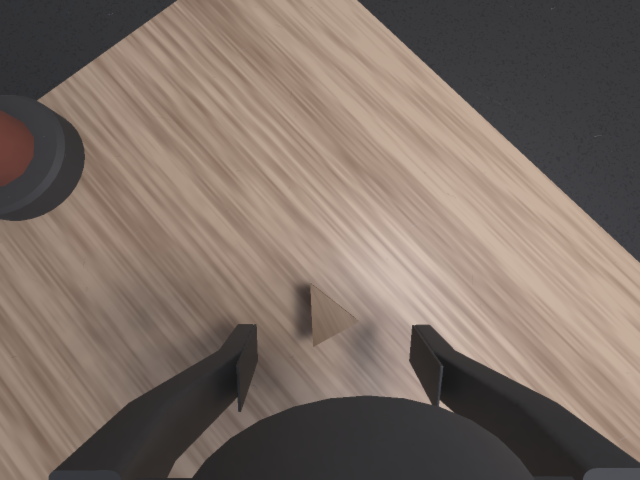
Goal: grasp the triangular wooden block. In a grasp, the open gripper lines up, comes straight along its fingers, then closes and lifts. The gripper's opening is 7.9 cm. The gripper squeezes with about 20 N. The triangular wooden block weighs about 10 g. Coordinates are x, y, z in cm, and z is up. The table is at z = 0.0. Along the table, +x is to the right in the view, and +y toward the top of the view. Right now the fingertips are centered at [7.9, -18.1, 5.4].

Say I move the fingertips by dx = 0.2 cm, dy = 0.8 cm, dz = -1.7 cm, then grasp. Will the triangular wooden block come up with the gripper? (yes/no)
no

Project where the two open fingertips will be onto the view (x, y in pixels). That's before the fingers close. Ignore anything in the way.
[266, 322] and [402, 322]

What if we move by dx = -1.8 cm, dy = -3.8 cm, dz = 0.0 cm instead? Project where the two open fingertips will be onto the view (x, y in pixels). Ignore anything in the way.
[218, 423] and [378, 423]

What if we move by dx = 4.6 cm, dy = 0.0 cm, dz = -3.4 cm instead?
[340, 331] and [463, 331]
